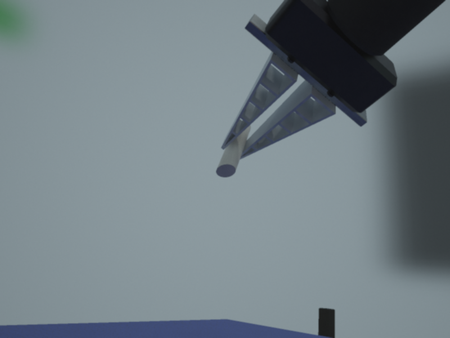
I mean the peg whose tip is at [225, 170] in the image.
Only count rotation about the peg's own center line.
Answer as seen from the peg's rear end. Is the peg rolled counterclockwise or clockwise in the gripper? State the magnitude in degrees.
counterclockwise, 18°
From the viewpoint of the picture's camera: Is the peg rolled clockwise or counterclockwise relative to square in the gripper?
clockwise
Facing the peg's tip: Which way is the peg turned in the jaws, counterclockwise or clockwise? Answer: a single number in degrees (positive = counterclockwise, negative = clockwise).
-18
